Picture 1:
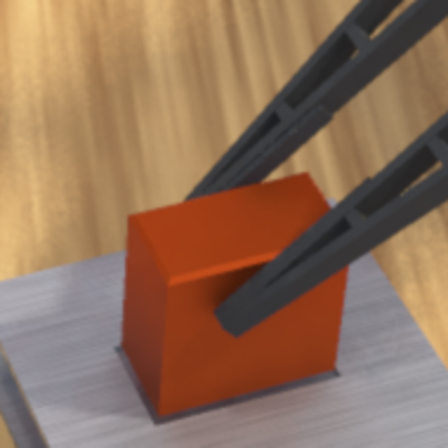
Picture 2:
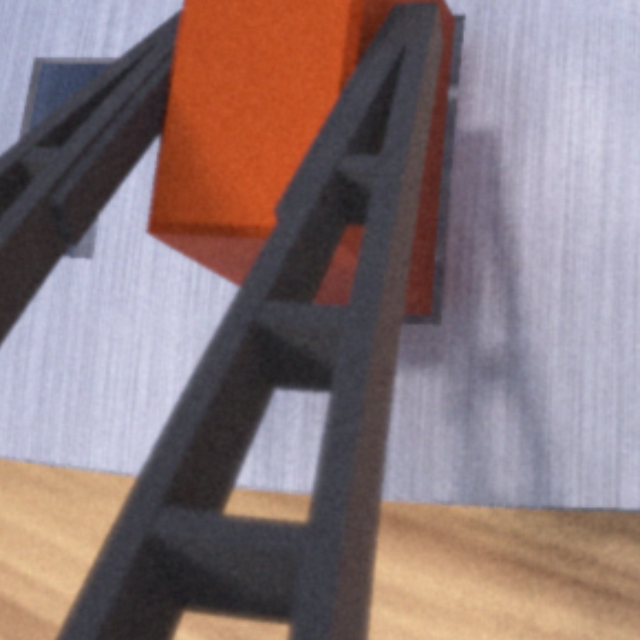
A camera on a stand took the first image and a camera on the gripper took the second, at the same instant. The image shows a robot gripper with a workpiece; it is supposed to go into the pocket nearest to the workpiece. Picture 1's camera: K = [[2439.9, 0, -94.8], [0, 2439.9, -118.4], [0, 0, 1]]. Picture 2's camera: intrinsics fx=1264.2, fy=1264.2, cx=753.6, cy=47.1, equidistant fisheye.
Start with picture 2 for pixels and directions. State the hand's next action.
It's lined up and straight, so guide it straight in.
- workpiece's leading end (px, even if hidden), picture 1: (227, 360)
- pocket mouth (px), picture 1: (226, 361)
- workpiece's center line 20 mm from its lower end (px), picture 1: (234, 284)
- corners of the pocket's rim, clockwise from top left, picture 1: (113, 346), (294, 299), (341, 376), (155, 426)
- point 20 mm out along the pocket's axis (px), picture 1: (233, 285)
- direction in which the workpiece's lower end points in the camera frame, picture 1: [0.01, 0.80, 0.60]
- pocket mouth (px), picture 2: (368, 162)
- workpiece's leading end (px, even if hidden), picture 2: (368, 163)
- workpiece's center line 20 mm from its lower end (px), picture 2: (312, 102)
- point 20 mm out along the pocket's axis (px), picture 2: (312, 102)
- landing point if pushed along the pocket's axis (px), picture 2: (368, 163)
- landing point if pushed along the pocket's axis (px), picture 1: (226, 361)
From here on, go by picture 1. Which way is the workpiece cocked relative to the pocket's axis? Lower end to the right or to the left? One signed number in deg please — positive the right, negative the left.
0
